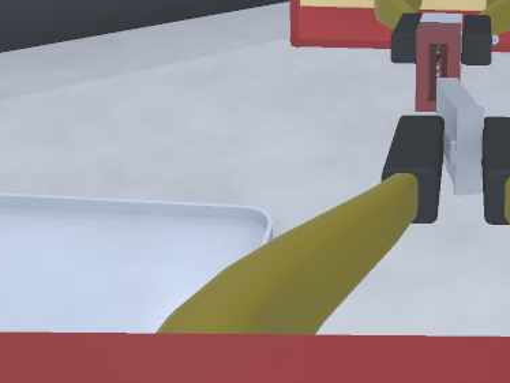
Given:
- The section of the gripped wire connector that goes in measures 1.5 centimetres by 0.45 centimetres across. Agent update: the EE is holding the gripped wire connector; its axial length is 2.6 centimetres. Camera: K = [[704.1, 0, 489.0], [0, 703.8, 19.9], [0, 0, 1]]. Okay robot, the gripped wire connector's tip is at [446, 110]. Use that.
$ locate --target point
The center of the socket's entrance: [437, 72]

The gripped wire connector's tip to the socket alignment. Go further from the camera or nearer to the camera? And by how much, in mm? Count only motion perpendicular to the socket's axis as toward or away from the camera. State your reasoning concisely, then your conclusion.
Tip at [446, 110], socket at [437, 72]
Gap along the axis ≈ 29.2 mm
Pushed straight in, it lands at [451, 71]
Its miss has a component of 3.3 px nearer to the camera
Scale that way ≈ 3.7 px/mm
Offset = 3.3 / 3.7 = 0.9 mm
Answer: further, 0.9 mm
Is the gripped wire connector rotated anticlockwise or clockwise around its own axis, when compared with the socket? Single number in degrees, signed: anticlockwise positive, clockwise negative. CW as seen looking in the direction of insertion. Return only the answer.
-1
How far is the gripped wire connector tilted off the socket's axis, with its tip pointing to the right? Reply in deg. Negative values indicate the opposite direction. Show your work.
Tip at [446, 110]
20 mm back along its center line: [463, 141]
If it were straight, that would be at [440, 146]
The difference has a component of 21.5 px to the right
At about 5.22 px/mm, that's 21.5 / 5.22 = 4.1 mm
Its back end leans asin(4.1 / 20) = 12° that way, so its tip points to the left
Answer: -12
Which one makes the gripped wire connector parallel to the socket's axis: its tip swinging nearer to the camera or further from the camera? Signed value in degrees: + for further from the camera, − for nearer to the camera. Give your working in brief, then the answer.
Tip at [446, 110]
20 mm back along its center line: [463, 141]
If it were straight, that would be at [440, 146]
The difference has a component of 7.4 px nearer to the camera
At about 4.9 px/mm, that's 7.4 / 4.9 = 1.5 mm
Its back end leans asin(1.5 / 20) = 4° that way, so its tip points further from the camera
Answer: -4
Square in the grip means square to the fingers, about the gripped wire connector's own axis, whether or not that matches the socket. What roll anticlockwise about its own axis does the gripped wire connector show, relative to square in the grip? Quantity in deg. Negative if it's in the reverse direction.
0
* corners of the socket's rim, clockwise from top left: [427, 43], [447, 43], [446, 101], [427, 101]
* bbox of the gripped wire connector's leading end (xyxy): [435, 77, 457, 143]
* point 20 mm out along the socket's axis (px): [432, 98]
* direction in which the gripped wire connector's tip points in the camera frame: [-0.23, -0.18, 0.96]
